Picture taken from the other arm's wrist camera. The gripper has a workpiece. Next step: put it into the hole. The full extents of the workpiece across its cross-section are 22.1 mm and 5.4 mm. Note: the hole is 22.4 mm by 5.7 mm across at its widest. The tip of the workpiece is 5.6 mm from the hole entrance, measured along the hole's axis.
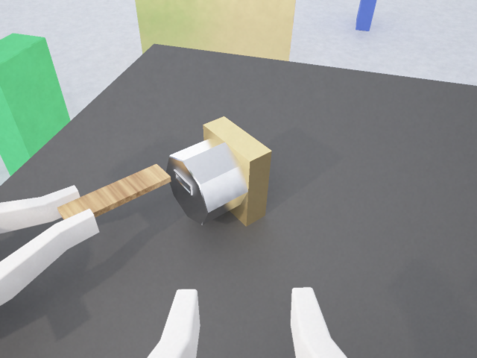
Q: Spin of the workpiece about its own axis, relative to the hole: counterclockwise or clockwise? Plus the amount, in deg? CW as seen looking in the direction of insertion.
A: clockwise, 1°
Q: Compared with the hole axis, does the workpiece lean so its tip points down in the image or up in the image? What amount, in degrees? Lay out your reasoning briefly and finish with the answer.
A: Tip at (163, 172)
50 mm back along its center line: (110, 196)
If it were straight, that would be at (109, 196)
The difference has a component of 0.8 px down in the image
At about 1.24 px/mm, that's 0.8 / 1.24 = 0.6 mm
Its back end leans asin(0.6 / 50) = 1° that way, so its tip points up in the image
Final answer: up, 1°
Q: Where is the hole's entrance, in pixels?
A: (182, 182)
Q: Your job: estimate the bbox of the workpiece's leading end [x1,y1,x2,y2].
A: [156, 163, 171, 181]
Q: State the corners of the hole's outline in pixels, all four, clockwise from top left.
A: (174, 173), (189, 187), (189, 192), (175, 178)
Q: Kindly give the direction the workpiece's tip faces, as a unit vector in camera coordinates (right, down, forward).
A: [0.75, -0.40, 0.53]
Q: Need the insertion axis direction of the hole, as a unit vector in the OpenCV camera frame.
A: [0.78, -0.39, 0.48]
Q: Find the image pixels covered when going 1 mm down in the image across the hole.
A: 1.2
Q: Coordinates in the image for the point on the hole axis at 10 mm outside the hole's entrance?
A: (171, 187)
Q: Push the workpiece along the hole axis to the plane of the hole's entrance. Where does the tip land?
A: (169, 170)
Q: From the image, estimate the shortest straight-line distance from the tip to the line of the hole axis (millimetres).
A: 21.0 mm
